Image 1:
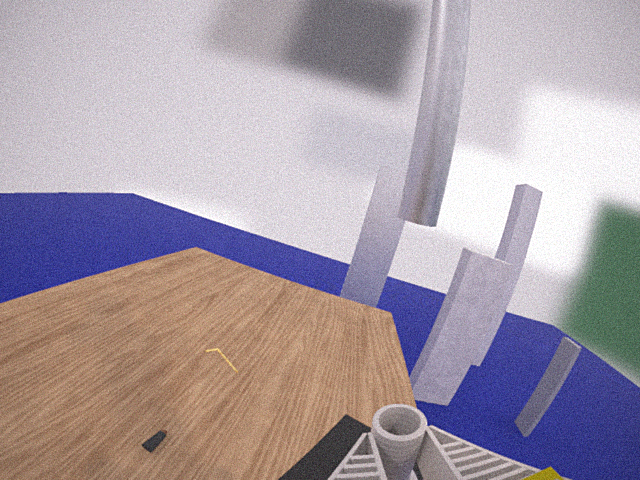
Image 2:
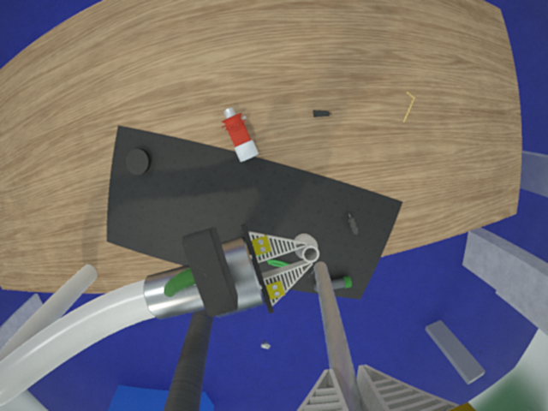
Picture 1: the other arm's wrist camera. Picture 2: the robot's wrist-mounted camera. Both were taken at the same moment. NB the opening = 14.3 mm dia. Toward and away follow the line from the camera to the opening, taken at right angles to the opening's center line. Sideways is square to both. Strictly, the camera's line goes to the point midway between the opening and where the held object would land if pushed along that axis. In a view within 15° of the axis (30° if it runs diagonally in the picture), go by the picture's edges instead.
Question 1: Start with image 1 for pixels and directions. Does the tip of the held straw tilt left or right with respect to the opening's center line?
left

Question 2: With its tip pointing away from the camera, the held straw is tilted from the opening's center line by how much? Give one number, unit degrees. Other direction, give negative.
3

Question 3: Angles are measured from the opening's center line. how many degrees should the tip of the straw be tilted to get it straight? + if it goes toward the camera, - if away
+3°

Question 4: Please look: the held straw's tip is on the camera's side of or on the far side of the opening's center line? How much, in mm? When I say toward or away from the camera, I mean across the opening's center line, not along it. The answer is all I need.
camera's side, 1 mm

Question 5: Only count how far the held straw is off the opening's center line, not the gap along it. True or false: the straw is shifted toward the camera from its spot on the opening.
True

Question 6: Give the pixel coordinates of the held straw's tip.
(417, 221)

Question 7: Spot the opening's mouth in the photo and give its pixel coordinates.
(400, 420)

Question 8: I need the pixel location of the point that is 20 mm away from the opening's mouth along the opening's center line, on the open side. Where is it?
(409, 374)

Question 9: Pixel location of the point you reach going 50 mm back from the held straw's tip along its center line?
(449, 34)

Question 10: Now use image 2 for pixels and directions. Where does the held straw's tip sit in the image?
(320, 267)

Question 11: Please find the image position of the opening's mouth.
(310, 254)

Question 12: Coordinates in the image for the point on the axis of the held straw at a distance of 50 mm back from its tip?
(328, 302)

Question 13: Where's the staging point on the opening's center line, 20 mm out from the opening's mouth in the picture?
(313, 258)

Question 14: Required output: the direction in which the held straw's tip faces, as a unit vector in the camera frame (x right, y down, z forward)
[0.07, -0.20, 0.98]

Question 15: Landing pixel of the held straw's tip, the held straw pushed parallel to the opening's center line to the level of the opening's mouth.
(309, 252)

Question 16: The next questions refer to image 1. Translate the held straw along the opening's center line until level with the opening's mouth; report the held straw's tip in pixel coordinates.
(393, 422)
